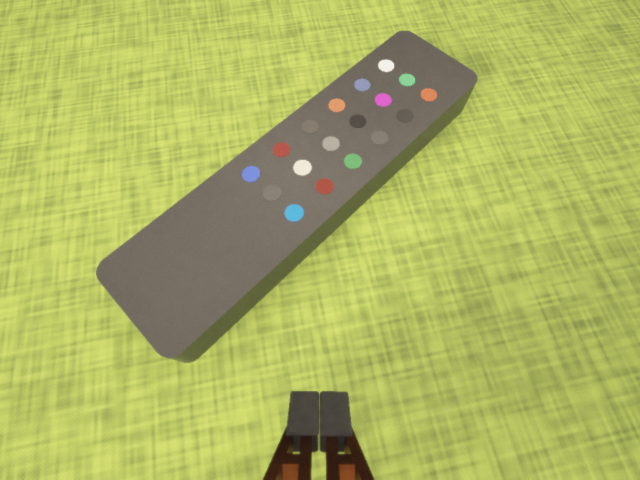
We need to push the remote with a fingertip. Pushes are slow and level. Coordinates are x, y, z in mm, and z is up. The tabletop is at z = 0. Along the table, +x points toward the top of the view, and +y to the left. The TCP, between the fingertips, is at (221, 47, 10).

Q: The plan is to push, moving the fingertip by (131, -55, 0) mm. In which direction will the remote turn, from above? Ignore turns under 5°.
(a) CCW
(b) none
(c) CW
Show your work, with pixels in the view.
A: The push goes from (319, 399) to (438, 89).
In the view, it goes mostly up.
The center of mass is at (310, 174).
The push's line passes right of the center of mass.
Pushing up, right of the center of mass, turns it counterclockwise.
Answer: a
